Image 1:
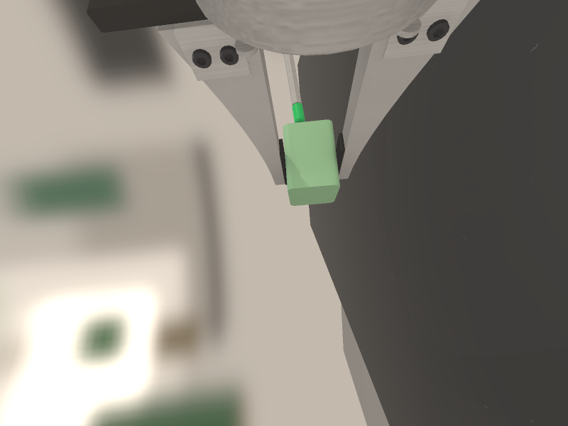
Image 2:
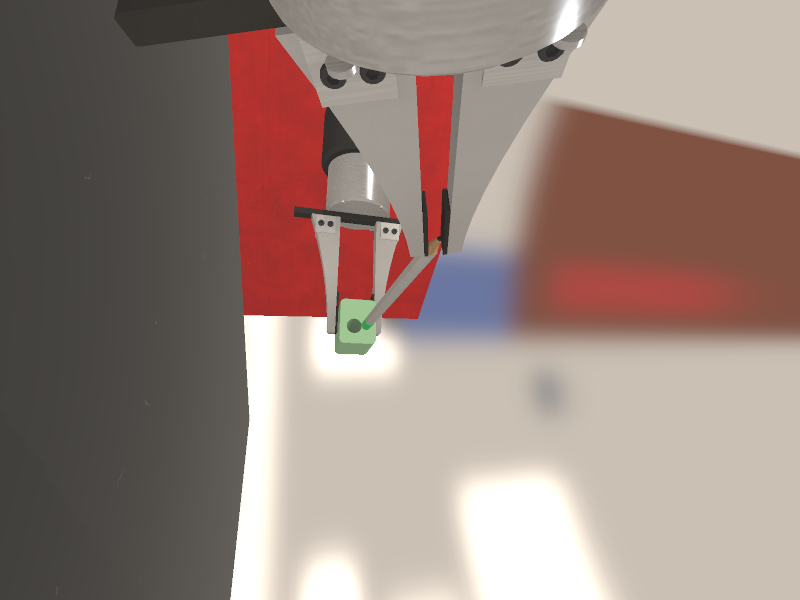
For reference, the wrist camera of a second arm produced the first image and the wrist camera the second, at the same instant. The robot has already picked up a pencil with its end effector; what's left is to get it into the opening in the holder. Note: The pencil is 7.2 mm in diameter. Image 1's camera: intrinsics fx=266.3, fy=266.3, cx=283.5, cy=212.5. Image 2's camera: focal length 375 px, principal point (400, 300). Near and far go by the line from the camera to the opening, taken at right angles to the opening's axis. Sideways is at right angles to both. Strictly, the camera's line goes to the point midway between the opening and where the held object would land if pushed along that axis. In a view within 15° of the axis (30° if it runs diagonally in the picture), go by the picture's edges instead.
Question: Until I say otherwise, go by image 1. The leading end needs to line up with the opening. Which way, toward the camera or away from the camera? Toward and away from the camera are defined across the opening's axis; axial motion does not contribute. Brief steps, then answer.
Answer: Image 1: leading end at (300, 122), opening at (311, 140)
Image 2: leading end at (365, 325), opening at (354, 325)
Let g be the gap along the axis, d the offset away from image 1's camera, and s the offset to the right in image 1
s ≈ -6.7 mm
In image 1 it looks 12.6 mm out along the axis: 0.88 g - 0.47 d - 0.01 s = 12.6
In image 2 it looks 3.8 mm out along the axis: 0.32 g - 0.89 d - 0.33 s = 3.8
Solving: g = 16.4 mm, d = 4.1 mm
Answer: Toward

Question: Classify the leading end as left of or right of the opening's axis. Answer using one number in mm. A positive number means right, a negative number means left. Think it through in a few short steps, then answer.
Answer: Leading end at (300, 122), opening at (311, 140)
Gap along the axis ≈ 16.5 mm
Pushed straight in, it lands at (302, 144)
Its miss has a component of 10.3 px left
Scale that way ≈ 1.53 px/mm
Offset = 10.3 / 1.53 = 6.7 mm
Answer: -6.7

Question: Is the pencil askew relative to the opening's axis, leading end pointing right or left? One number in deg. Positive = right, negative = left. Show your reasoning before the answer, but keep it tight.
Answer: Leading end at (300, 122)
50 mm back along its center line: (289, 61)
If it were straight, that would be at (294, 60)
The difference has a component of 5.0 px left
At about 1.39 px/mm, that's 5.0 / 1.39 = 3.6 mm
Its tail end leans asin(3.6 / 50) = 4° that way, so its leading end points right
Answer: 4
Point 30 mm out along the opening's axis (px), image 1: (307, 99)
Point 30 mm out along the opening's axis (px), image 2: (360, 313)
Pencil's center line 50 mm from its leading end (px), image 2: (385, 303)
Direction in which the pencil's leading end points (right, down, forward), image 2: [-0.32, 0.34, 0.88]
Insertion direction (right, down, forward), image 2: [-0.25, 0.35, 0.90]
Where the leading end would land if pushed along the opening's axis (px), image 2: (362, 331)
